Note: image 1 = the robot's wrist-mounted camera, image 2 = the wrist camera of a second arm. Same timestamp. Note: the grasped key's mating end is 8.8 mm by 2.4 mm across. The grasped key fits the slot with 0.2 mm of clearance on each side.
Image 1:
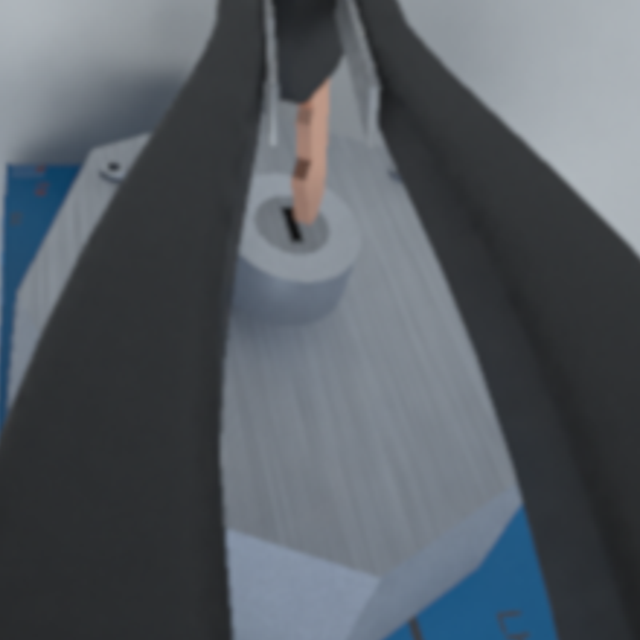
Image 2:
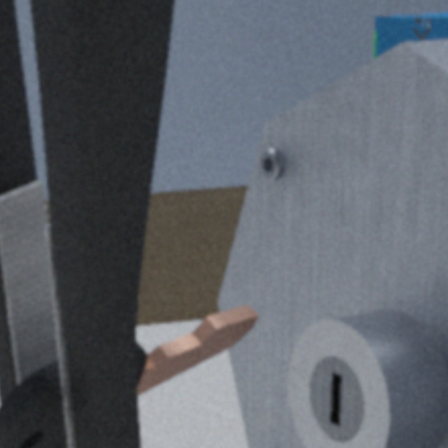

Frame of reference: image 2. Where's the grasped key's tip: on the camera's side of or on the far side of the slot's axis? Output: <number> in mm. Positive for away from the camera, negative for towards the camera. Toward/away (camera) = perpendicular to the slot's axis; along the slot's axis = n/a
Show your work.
Image 2: leading end at (251, 316), slot at (336, 399)
Image 1: leading end at (306, 218), slot at (292, 224)
Let g be the gap along the axis, d the offset away from image 2's camera, and s the offset downward in image 2
s ≈ -15.5 mm
In image 2 it looks 9.9 mm out along the axis: 0.81 g + 0.59 d + 0.02 s = 9.9
In image 1 it looks 1.9 mm across the axis (right is positive): 0.69 d - 0.72 s = 1.9
Solving: g = 22.4 mm, d = -13.4 mm
Answer: -13.4

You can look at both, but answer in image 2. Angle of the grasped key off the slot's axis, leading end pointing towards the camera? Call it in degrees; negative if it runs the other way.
-4

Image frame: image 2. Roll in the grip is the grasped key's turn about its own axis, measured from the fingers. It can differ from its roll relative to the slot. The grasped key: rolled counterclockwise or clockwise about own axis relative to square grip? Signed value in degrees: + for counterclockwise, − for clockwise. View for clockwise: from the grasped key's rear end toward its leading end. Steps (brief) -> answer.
Across its leading end, its midline runs from (246, 310) to (256, 321)
Square in the fingers, that would run from (246, 313) to (257, 318)
So it's rolled about 26° clockwise
Answer: -26

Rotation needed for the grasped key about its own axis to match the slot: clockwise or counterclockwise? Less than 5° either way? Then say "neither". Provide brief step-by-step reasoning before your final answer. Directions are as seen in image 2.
Across its leading end, its midline runs from (246, 310) to (256, 321)
Matched to the slot, that would run from (246, 314) to (257, 317)
So it's rolled about 38° clockwise
Answer: Counterclockwise
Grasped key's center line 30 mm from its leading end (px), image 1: (313, 47)
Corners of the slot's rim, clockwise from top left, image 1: (280, 206), (293, 206), (304, 242), (291, 242)
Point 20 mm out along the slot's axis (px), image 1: (316, 147)
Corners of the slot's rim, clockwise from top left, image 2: (332, 371), (342, 375), (340, 427), (330, 422)
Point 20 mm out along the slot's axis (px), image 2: (235, 418)
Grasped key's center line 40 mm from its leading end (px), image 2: (42, 422)
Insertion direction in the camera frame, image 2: [0.91, -0.16, 0.38]
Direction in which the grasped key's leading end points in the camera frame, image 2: [0.81, -0.40, 0.42]
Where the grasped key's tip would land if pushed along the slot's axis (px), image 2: (369, 297)
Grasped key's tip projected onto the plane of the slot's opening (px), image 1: (276, 308)
